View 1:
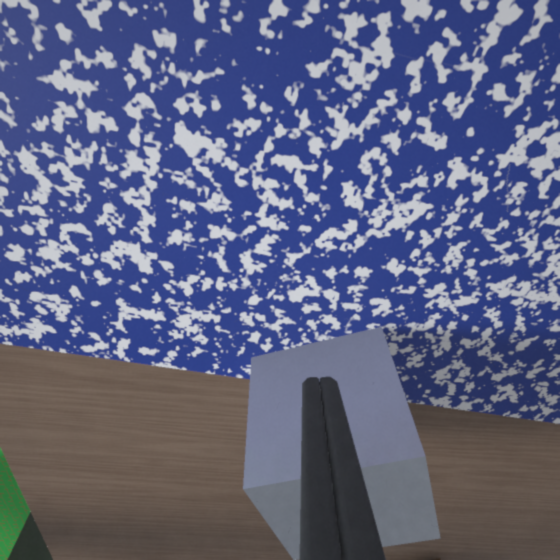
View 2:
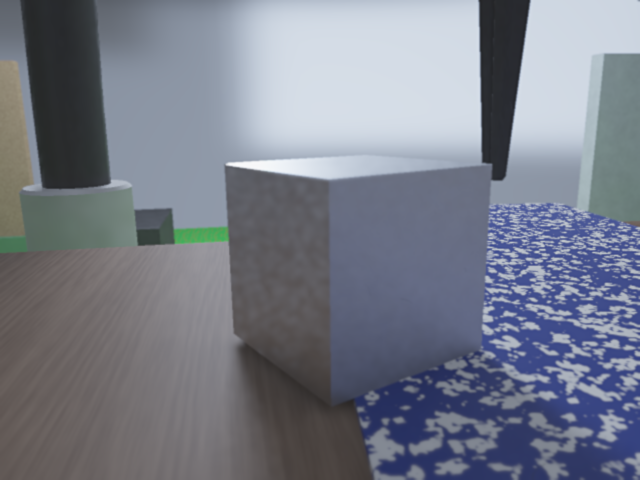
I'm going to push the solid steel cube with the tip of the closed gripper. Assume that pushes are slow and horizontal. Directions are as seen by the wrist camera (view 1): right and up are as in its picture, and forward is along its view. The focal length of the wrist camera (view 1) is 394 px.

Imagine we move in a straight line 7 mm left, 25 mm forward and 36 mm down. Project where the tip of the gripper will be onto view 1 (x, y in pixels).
(291, 466)

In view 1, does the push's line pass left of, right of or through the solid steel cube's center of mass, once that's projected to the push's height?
Left of it

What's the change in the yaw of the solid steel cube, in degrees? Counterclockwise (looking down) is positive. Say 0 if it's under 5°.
12
